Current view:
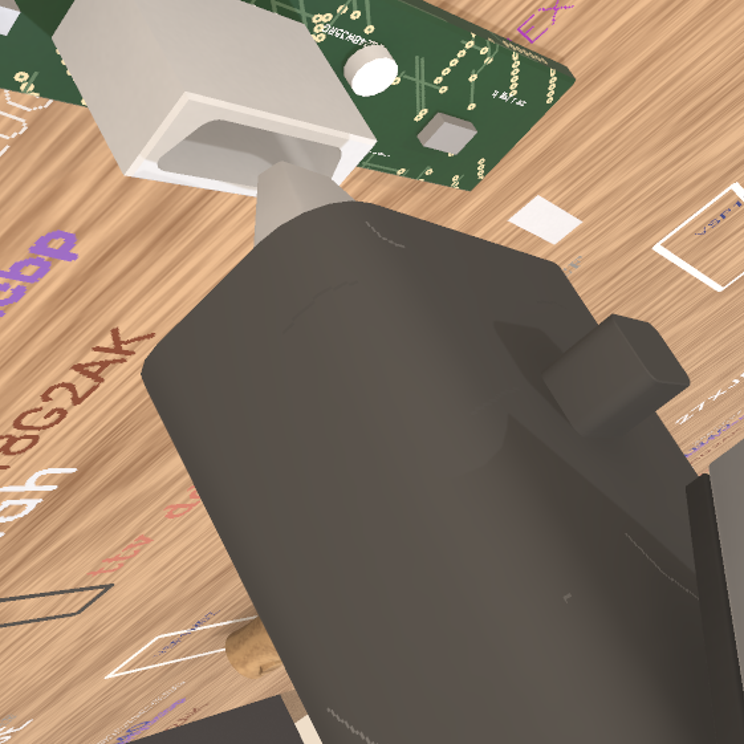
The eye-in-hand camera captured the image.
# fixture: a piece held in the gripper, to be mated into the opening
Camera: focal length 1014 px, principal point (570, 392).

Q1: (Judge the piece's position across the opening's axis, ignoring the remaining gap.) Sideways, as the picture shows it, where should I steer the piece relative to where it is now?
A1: Further left

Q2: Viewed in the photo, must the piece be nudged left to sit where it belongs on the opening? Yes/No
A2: Yes

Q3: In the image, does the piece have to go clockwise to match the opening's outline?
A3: No.

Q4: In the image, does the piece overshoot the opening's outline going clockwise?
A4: Yes.

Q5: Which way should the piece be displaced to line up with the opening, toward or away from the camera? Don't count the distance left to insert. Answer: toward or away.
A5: away

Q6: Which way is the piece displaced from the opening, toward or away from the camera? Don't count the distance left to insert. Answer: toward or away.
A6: toward

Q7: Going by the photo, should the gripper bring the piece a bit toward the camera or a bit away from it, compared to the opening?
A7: A bit away from the camera, 4 mm.
